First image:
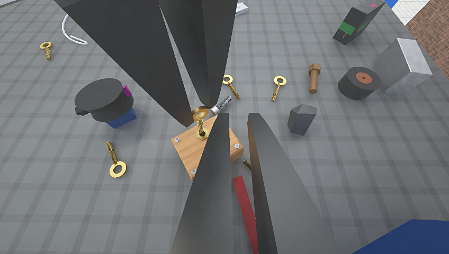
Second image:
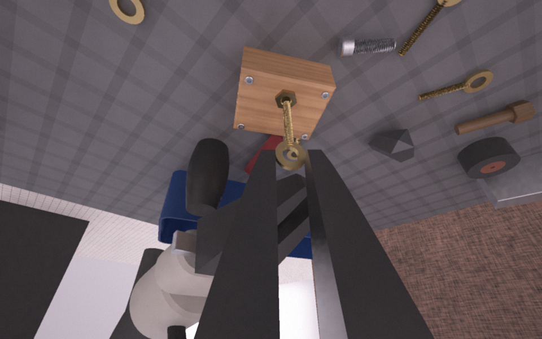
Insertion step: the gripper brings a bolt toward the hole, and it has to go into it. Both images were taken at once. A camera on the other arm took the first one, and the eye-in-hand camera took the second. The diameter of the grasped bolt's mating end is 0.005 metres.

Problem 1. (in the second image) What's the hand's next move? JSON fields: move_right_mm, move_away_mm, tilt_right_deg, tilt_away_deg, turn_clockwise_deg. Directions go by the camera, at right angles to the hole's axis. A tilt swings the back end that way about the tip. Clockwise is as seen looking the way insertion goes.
{"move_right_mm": -0.2, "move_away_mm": 1.5, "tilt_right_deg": 0, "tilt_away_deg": -8, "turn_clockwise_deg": 0}

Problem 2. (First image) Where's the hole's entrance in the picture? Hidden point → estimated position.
(202, 133)

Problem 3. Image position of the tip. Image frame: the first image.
(200, 130)

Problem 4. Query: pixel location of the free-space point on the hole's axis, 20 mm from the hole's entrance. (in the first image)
(199, 124)

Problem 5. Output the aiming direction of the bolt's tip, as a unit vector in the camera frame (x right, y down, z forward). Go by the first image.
[-0.10, 0.37, 0.92]

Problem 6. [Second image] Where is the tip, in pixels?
(286, 103)

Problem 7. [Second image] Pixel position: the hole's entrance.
(286, 101)

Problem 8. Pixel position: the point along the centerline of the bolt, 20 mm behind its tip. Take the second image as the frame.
(288, 129)

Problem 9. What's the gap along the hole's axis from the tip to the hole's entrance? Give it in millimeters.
4.4 mm

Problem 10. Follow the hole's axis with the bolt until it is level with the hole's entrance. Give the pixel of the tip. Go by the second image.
(286, 99)

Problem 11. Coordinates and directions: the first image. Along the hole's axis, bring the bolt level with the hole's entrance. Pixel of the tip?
(201, 132)

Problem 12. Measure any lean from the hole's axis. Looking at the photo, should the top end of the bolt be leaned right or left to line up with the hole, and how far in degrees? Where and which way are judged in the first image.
Left, 4°
